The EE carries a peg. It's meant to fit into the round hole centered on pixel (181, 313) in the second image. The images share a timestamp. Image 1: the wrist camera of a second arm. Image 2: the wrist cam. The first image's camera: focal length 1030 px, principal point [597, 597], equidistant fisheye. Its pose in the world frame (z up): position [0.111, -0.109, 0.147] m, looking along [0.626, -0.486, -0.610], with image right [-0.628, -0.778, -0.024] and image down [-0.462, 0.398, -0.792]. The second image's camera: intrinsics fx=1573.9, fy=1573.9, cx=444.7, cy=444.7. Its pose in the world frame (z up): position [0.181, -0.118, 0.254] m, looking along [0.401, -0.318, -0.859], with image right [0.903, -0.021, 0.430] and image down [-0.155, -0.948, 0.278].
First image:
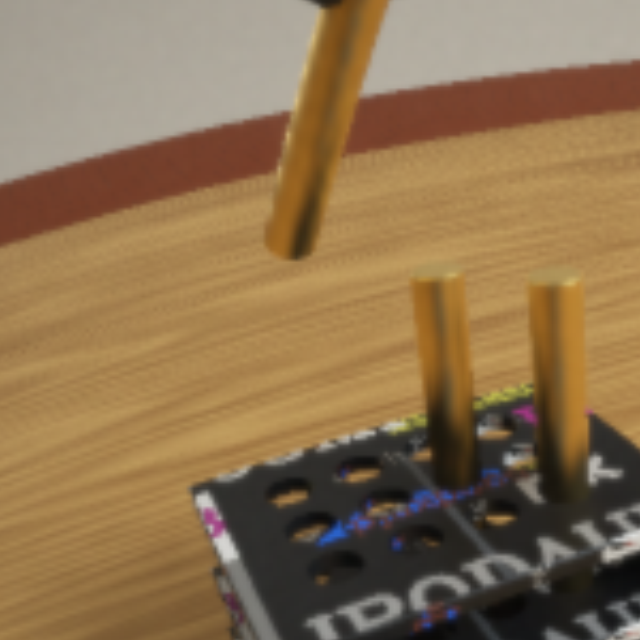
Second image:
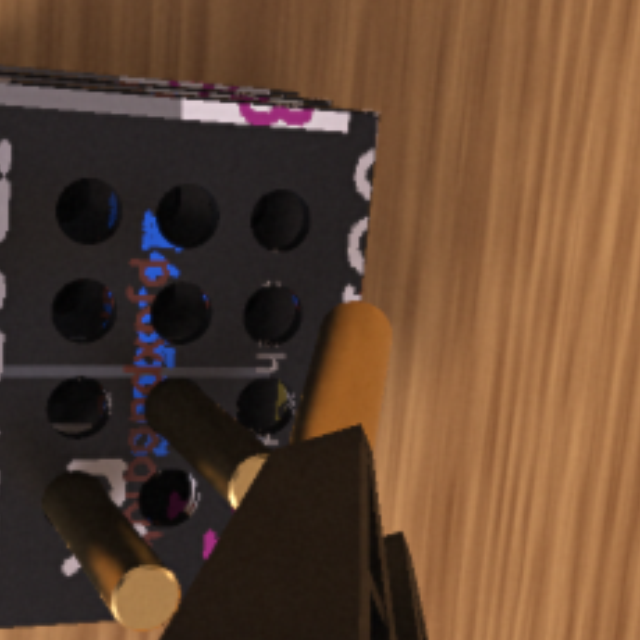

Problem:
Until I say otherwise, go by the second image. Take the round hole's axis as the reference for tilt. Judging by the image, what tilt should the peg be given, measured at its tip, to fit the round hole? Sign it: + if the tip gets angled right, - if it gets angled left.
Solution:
-27.1°
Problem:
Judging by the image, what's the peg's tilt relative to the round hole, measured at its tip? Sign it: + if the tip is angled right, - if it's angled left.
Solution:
27.1°
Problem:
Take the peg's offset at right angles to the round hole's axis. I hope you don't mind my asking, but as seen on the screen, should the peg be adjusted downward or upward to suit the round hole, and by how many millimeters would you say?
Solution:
Downward, 5.7 mm
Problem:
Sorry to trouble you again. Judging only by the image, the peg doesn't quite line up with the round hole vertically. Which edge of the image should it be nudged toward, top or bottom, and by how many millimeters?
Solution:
Bottom, 5.7 mm
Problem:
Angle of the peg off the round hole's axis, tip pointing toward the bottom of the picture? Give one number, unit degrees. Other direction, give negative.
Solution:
-8.9
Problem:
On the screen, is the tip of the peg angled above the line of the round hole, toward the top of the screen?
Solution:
Yes
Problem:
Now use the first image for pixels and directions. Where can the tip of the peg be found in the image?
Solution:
[288, 244]
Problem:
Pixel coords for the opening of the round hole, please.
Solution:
[385, 501]
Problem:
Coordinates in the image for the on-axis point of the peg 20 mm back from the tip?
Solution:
[320, 121]
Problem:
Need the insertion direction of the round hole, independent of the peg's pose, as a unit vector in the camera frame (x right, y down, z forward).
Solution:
[0.02, 0.79, 0.61]
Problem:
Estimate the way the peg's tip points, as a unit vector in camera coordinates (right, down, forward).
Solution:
[-0.38, 0.54, 0.75]
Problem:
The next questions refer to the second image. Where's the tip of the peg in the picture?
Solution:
[356, 333]
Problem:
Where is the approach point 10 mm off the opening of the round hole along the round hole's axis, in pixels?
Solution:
[205, 330]
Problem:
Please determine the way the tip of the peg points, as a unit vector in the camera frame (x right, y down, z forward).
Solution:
[0.03, -0.45, 0.89]
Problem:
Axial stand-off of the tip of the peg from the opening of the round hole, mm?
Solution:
40.5 mm
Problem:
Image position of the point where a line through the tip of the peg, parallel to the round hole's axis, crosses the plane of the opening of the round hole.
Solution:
[232, 263]
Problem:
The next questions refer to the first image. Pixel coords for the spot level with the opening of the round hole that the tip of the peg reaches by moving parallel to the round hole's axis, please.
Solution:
[332, 496]
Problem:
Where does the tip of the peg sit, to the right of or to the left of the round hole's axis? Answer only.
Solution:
Left
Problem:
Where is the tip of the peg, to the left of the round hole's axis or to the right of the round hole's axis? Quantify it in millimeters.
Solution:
7.9 mm left
